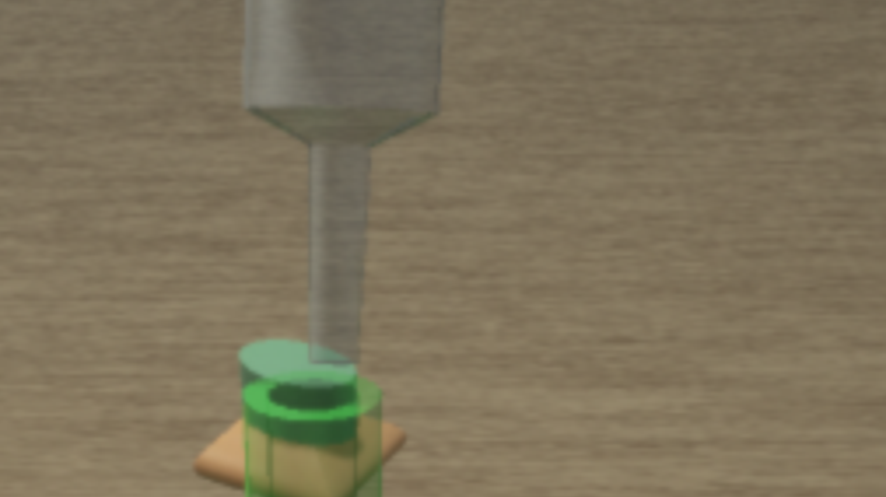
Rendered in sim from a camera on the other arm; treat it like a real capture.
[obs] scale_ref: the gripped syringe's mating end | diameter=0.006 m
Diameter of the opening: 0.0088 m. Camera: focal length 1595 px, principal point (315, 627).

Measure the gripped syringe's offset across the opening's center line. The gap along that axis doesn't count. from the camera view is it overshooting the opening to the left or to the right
to the right
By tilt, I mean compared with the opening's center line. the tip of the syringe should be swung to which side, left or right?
right
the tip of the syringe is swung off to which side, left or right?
left
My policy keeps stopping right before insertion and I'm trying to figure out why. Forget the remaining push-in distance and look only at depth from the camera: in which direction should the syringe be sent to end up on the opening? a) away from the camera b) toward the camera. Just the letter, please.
b
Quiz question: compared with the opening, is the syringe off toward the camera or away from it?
Away from it
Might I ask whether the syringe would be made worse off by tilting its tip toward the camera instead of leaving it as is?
Yes
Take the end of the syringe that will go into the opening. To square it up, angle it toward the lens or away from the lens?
Away from the lens
